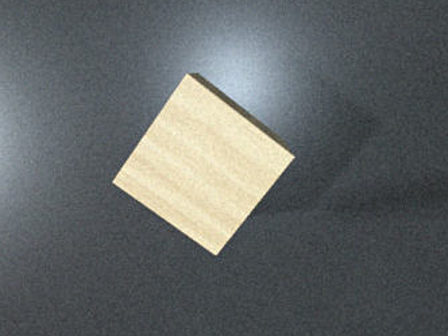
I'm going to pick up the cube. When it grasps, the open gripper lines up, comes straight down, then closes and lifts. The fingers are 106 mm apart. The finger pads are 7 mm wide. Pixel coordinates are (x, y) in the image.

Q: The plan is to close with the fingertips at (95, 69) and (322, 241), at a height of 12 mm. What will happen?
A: It's held firmly, and lifts cleanly.
